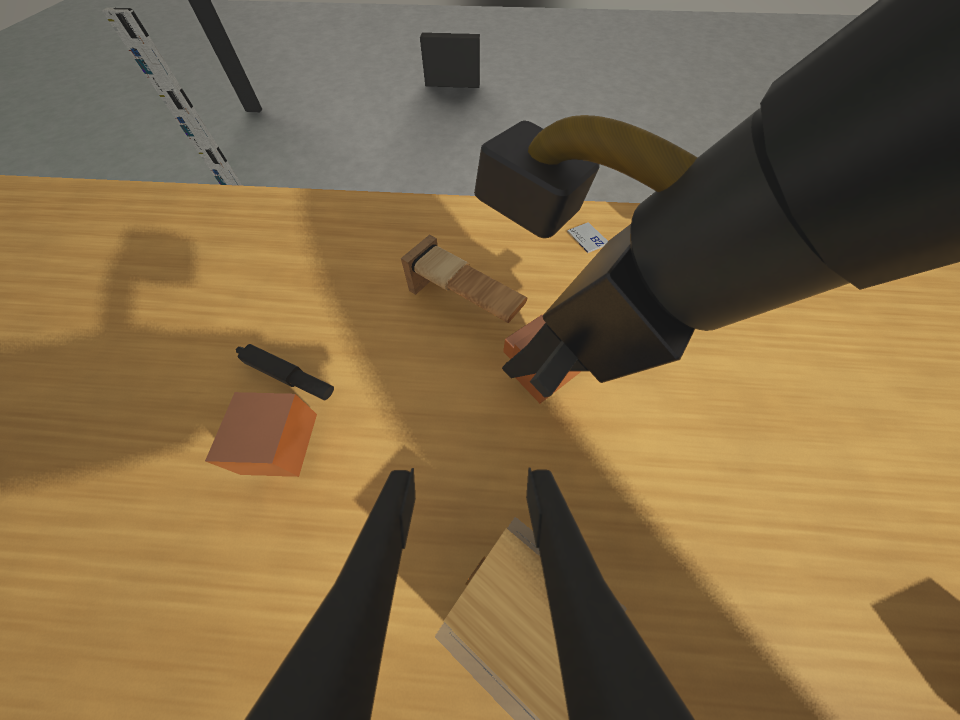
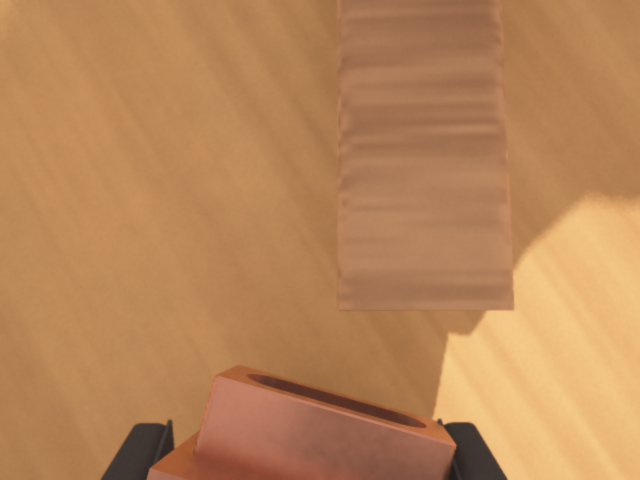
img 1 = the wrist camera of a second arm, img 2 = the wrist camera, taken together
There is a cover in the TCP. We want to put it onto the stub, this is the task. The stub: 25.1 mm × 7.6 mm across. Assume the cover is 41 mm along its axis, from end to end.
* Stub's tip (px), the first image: (517, 310)
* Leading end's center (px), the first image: (522, 332)
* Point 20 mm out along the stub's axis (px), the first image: (542, 323)
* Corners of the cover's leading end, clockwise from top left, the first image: (504, 338), (543, 313), (539, 327), (502, 352)
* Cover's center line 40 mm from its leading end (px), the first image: (565, 374)
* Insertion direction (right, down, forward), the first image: [-0.80, -0.51, 0.31]
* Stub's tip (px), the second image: (424, 310)
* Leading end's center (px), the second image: (335, 399)
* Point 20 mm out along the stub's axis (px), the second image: (427, 454)
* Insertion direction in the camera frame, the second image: [0.00, -0.99, 0.13]
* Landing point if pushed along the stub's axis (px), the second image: (335, 310)
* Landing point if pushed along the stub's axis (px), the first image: (506, 323)

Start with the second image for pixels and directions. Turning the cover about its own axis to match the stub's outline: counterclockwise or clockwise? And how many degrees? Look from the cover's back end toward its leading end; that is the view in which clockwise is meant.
Counterclockwise, 1.1 degrees

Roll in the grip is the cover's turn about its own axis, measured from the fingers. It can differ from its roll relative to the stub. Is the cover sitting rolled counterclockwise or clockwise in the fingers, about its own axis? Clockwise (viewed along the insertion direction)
Counterclockwise

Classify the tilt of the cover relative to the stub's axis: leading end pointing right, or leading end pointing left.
Right

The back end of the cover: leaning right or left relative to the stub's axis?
Left

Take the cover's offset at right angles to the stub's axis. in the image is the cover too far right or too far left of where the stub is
too far left

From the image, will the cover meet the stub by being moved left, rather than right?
No
